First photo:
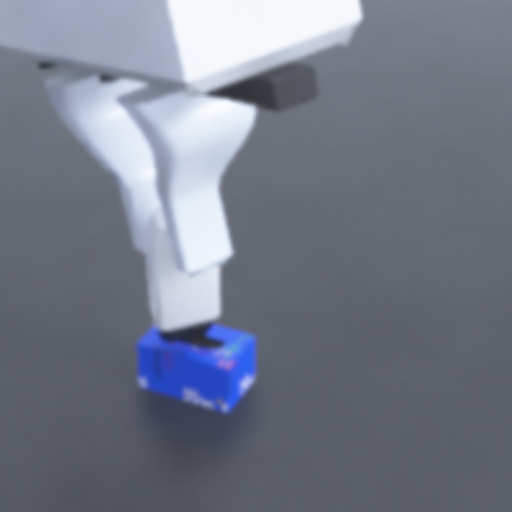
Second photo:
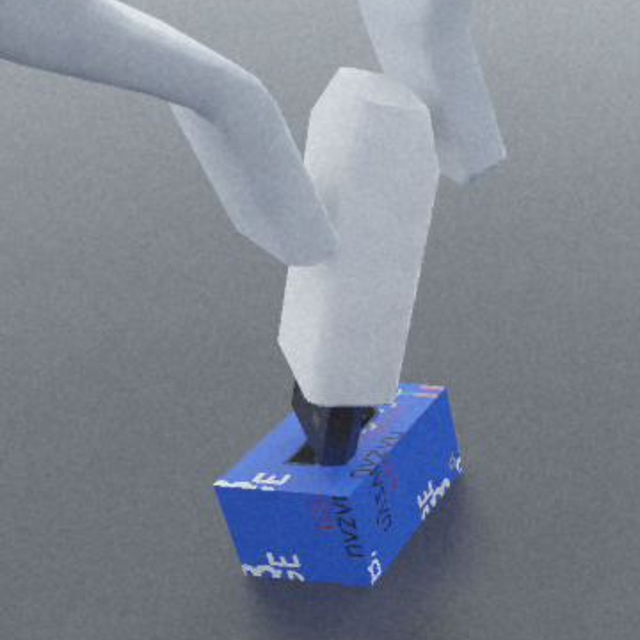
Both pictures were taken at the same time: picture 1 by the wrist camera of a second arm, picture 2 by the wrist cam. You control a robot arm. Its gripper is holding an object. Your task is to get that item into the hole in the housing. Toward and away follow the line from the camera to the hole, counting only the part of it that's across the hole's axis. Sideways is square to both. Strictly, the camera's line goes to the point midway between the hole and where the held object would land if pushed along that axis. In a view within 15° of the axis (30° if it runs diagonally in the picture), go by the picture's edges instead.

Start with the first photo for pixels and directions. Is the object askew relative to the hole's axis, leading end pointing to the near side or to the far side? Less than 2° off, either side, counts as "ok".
far side
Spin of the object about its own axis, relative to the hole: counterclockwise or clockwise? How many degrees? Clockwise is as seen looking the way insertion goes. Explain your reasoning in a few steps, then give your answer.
Across its leading end, its midline runs from (160, 339) to (212, 326)
Matched to the hole, that would run from (162, 323) to (210, 342)
So it's rolled about 43° counterclockwise
Answer: counterclockwise, 43°
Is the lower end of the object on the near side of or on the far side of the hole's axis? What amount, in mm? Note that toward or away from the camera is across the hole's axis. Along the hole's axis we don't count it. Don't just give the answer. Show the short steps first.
The first photo: leading end at (186, 332), hole at (196, 339)
The second photo: leading end at (324, 435), hole at (338, 432)
Let g be the gap along the axis, d the offset away from the first photo's camera, and s the offset to the right in the first photo
s ≈ -2.5 mm
In the first photo it looks 1.7 mm out along the axis: 0.83 g + 0.56 d = 1.7
In the second photo it looks -1.6 mm across the axis (right is positive): -0.99 d + 0.14 s = -1.6
Solving: g = 1.2 mm, d = 1.3 mm
Answer: far side, 1.3 mm
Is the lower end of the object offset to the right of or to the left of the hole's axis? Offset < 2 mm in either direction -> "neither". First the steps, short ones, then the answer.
Leading end at (186, 332), hole at (196, 339)
Gap along the axis ≈ 1.3 mm
Pushed straight in, it lands at (186, 337)
Its miss has a component of 9.7 px left
Scale that way ≈ 3.87 px/mm
Offset = 9.7 / 3.87 = 2.5 mm
Answer: left
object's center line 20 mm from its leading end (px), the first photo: (183, 283)
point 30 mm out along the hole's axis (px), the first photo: (195, 237)
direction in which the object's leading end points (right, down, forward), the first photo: [0.08, 0.64, 0.77]
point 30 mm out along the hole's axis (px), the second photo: (278, 208)
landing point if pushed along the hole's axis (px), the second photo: (327, 444)
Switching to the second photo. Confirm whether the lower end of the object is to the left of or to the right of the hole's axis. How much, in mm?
left, 1.6 mm
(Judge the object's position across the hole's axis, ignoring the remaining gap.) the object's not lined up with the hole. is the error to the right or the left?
to the left
